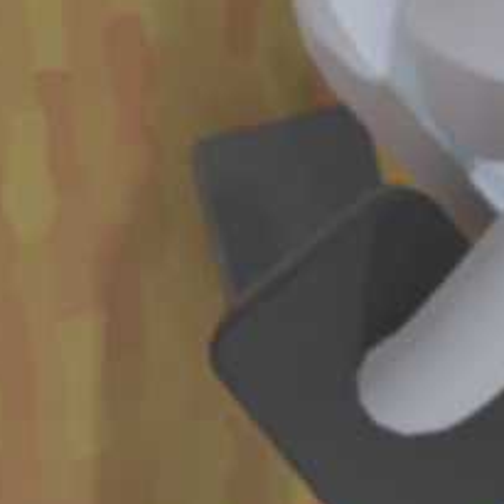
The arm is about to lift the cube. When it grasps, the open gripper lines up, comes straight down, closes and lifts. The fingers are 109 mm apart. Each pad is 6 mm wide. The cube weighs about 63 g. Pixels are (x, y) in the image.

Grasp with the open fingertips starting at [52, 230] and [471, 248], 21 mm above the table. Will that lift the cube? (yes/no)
yes
